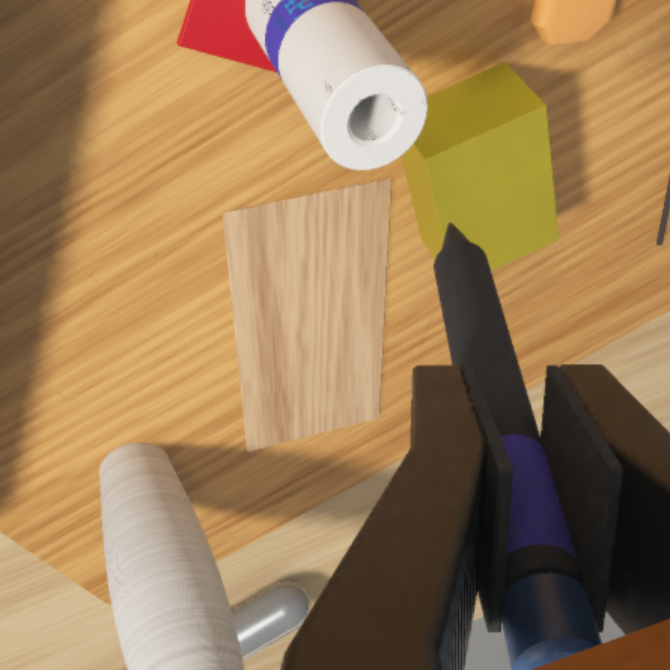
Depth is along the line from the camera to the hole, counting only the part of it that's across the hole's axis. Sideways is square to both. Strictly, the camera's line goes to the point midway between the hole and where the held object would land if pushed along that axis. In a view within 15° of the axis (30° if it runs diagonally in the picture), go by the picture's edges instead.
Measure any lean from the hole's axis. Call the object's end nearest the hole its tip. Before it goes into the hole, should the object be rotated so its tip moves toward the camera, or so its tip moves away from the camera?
It should be rotated so its tip moves toward the camera.
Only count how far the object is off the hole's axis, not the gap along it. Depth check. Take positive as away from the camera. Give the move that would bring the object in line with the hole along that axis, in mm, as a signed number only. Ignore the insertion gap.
-1
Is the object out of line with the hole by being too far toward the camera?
No
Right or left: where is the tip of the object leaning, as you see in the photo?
right
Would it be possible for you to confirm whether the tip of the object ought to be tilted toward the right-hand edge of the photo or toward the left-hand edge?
It ought to be tilted toward the left-hand edge.
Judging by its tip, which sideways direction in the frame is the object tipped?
Right
